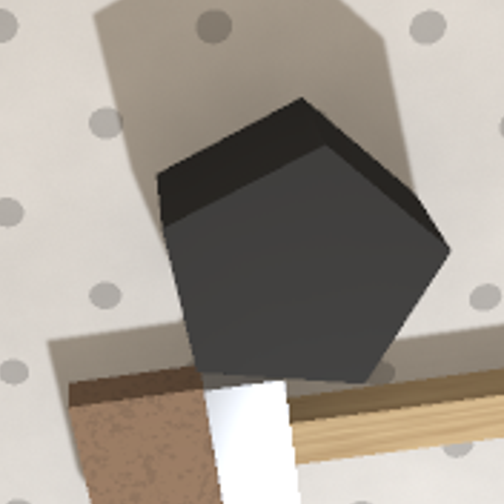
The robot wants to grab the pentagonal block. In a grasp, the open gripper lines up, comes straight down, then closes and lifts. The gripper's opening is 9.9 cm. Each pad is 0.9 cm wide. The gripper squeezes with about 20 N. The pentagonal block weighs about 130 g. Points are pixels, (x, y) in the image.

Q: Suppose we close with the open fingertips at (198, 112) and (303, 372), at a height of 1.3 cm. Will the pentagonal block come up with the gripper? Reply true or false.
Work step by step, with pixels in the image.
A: Way in: clear.
The fingers overlap it by 1.9 cm from their tips.
Width at the pads: 6.9 cm
Once gripped, the pads press on it about 20° from head-on.
Weight: about 130 g
Center of mass: (289, 248), 1.0 cm horizontally from the middle of where it's gripped
The pads can hold that.
Answer: true
